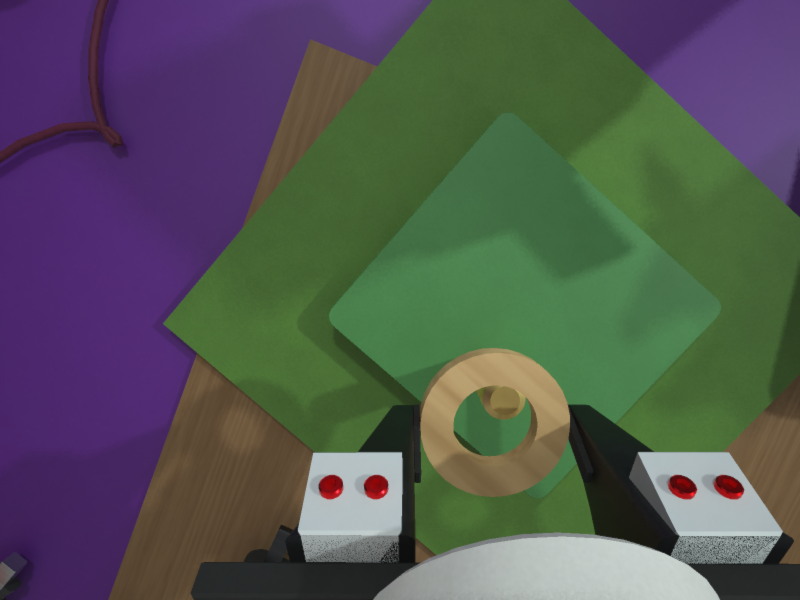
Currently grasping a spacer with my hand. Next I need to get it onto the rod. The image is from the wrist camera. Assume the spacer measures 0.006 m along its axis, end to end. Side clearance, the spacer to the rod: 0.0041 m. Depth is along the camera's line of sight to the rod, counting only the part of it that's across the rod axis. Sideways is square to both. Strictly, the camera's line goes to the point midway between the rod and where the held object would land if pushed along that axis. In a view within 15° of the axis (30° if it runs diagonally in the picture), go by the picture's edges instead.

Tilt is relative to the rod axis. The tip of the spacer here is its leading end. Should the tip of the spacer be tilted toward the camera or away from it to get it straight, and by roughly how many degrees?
Away from the camera, 2.5°
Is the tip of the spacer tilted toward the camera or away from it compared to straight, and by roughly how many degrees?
Toward the camera, 2.5°
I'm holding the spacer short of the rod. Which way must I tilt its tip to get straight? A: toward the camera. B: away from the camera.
B
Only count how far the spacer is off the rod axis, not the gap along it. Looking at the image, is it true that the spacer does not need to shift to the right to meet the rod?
No
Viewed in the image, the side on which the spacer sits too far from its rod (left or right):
Left
